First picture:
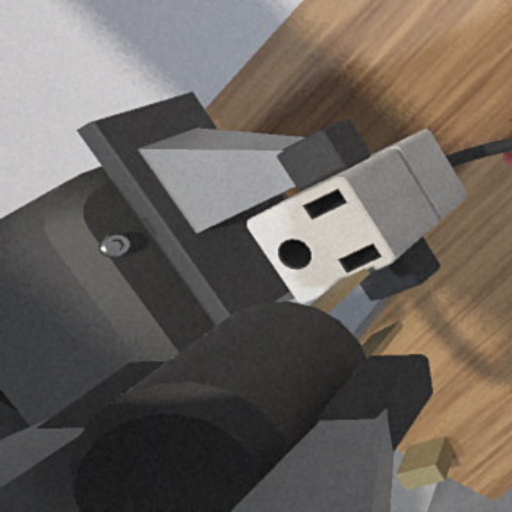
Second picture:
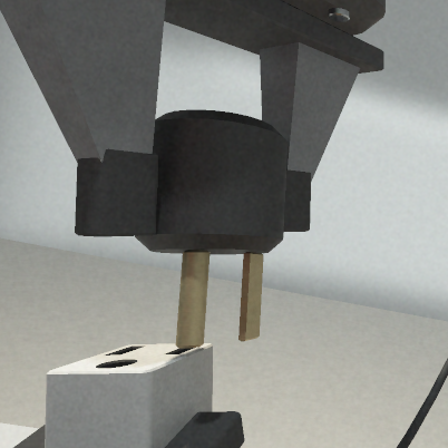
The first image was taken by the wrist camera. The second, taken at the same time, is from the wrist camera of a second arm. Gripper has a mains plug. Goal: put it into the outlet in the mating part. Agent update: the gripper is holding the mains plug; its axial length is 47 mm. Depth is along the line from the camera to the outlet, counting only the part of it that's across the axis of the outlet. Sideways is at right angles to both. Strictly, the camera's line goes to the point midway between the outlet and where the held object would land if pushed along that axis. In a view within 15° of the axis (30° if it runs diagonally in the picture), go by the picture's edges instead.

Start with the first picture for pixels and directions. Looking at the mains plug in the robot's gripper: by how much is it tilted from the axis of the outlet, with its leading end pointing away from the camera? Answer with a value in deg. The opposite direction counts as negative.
6
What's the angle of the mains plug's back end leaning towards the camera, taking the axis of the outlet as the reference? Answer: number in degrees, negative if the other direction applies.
6
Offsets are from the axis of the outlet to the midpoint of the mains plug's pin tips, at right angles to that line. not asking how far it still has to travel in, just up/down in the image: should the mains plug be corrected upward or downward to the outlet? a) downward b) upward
b
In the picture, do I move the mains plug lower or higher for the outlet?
Move it higher in the picture.
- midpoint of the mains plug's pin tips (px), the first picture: (347, 315)
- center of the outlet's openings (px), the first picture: (320, 242)
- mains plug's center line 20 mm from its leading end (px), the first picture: (289, 373)
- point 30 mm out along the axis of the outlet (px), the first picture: (199, 324)
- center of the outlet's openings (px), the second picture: (138, 356)
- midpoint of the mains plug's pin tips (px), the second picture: (206, 343)
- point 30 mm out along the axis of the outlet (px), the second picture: (140, 213)
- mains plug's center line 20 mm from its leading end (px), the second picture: (213, 246)
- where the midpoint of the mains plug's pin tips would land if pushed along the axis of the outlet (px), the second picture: (206, 356)
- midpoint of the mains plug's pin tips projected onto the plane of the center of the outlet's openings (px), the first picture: (355, 308)
